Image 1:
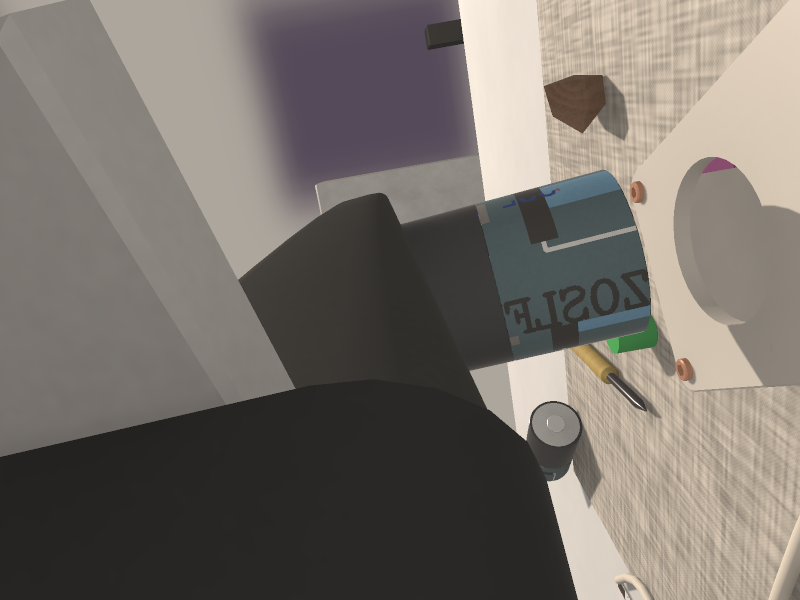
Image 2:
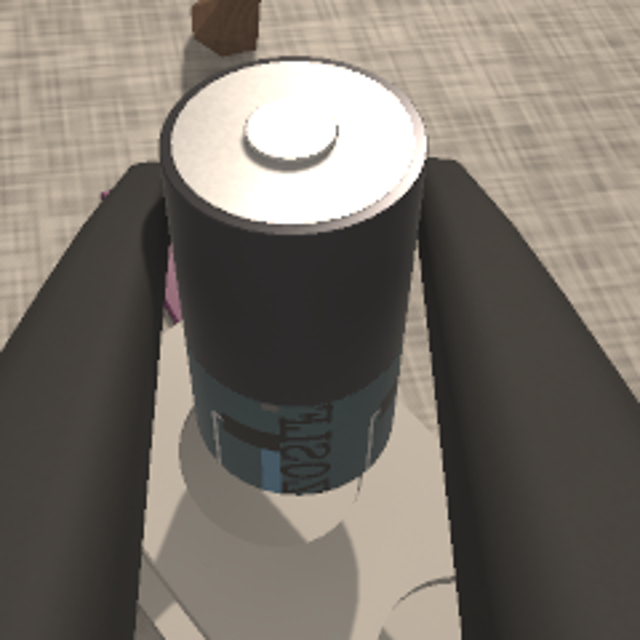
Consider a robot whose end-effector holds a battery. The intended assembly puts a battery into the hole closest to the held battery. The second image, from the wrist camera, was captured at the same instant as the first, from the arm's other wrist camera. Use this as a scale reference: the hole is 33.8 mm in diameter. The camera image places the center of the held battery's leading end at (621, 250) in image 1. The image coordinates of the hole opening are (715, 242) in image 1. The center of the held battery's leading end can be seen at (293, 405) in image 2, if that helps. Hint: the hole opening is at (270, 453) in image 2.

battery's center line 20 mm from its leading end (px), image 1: (522, 275)
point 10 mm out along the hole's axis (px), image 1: (666, 251)
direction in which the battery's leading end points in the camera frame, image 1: [0.96, -0.24, -0.16]
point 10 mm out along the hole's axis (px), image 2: (277, 429)
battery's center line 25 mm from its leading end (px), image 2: (292, 313)
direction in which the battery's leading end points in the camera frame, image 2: [0.10, 0.71, 0.70]
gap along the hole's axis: 19 mm
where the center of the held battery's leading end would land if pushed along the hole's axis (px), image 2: (279, 451)
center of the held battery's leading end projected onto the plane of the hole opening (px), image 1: (715, 234)
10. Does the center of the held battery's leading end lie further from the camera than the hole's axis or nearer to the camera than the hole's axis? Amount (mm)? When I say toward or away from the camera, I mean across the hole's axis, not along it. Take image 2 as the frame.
1 mm further
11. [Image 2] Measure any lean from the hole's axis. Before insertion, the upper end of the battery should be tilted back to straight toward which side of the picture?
Right
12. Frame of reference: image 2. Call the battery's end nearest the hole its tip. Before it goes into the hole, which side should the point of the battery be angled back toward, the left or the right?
It should be angled back toward the left.
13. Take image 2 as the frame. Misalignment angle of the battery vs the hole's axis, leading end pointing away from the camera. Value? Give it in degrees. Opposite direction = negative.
-3
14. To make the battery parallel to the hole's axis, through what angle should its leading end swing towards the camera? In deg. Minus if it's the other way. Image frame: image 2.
-3
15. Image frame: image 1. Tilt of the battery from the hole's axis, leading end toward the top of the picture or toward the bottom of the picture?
up
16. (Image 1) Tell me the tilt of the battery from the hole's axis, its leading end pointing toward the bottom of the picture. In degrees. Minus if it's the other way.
-4
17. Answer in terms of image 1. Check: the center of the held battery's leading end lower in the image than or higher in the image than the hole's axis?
higher
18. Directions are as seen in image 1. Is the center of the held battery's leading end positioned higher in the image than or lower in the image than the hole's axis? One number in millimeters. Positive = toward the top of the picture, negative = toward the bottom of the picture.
2
